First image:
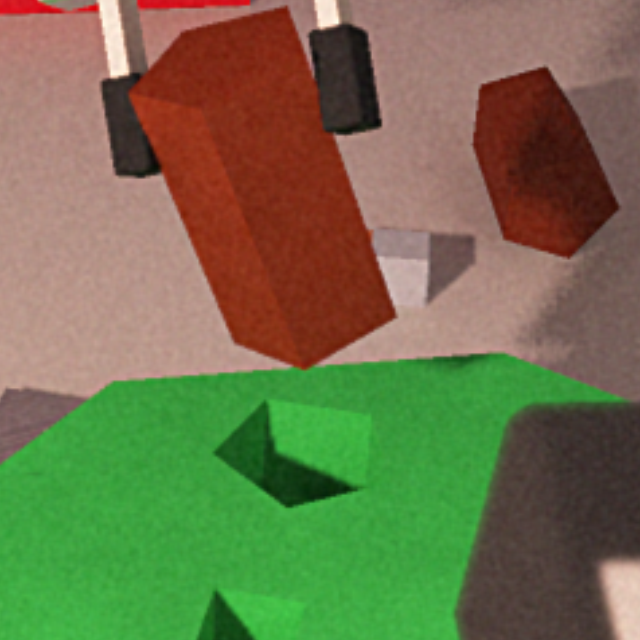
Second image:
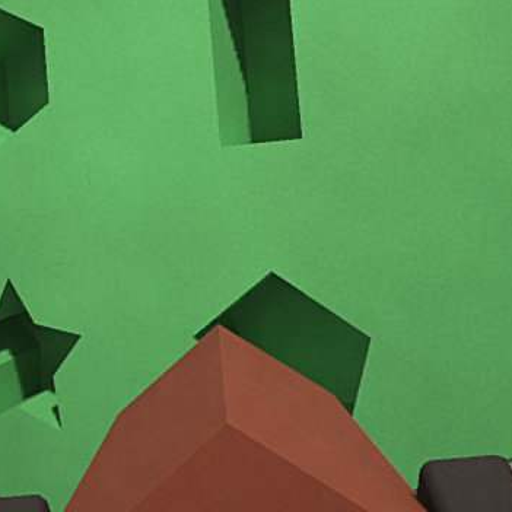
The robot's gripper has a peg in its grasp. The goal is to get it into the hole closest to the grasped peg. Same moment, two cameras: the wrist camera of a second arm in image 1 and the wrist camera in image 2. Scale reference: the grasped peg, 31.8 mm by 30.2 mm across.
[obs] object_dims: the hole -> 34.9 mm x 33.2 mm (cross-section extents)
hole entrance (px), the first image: (305, 450)
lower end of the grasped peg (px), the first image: (318, 313)
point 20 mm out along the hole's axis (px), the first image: (311, 366)
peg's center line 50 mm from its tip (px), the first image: (230, 84)
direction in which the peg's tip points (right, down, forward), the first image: [0.36, 0.75, 0.55]
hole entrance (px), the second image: (280, 367)
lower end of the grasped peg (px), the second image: (228, 440)
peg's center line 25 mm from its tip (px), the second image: (235, 509)
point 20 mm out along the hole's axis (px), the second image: (251, 404)
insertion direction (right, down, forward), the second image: [0.35, 0.00, 0.94]
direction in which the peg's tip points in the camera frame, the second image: [0.02, 0.13, 0.99]
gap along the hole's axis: 31 mm
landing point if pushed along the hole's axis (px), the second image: (278, 374)
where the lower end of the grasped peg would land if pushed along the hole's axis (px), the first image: (308, 446)

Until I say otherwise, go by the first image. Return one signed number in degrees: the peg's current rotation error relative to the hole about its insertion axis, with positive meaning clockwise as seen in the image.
-2

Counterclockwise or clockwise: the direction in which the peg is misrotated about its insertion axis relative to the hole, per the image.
counterclockwise

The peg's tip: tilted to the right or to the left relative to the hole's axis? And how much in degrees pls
right, 21°

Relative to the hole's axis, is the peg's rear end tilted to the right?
no

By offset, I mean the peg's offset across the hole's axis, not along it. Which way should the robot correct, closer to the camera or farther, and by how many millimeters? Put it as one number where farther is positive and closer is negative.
-1 mm

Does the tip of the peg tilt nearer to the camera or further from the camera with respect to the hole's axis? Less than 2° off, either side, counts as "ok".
further
